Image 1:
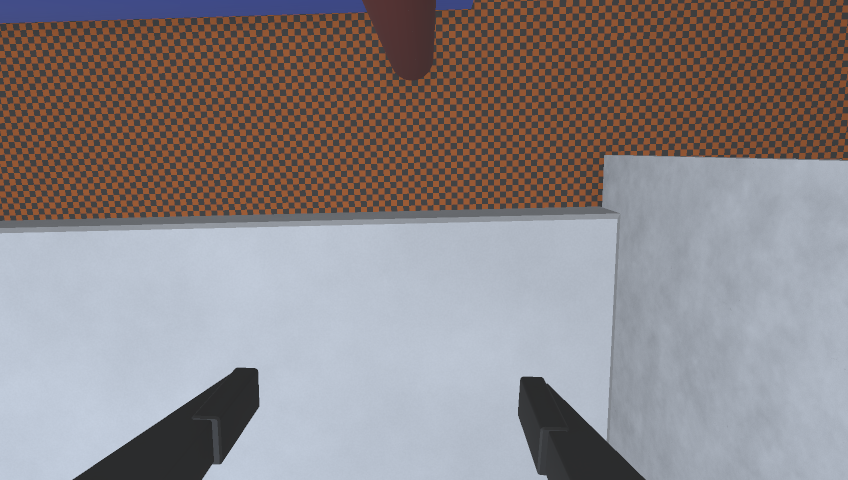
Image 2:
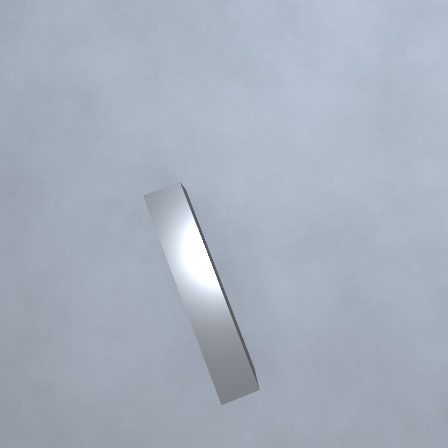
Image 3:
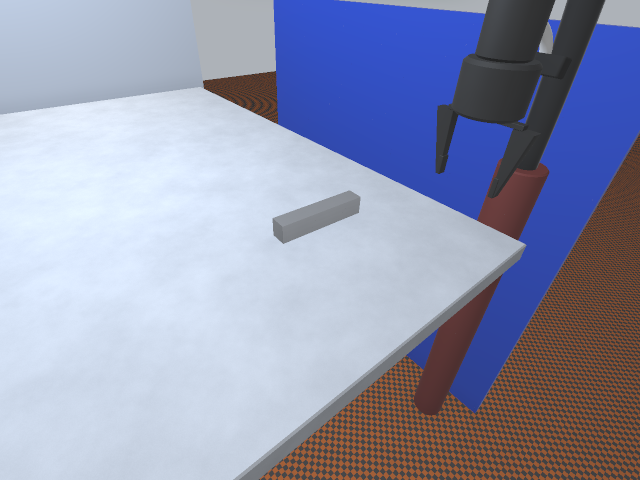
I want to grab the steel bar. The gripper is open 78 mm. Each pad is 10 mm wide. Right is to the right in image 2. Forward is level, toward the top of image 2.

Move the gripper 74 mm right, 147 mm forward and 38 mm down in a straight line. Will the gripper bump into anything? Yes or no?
No
